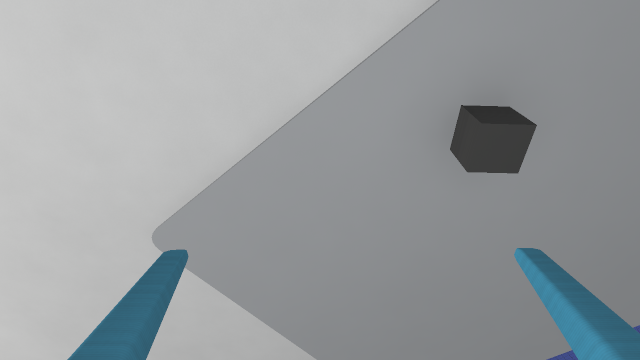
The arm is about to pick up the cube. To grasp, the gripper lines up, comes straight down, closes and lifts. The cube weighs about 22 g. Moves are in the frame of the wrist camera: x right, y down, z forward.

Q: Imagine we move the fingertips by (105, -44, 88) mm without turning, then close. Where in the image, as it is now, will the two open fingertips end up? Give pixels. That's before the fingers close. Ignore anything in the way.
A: (426, 145) and (606, 144)

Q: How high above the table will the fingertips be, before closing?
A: 14 mm

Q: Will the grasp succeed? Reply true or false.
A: true
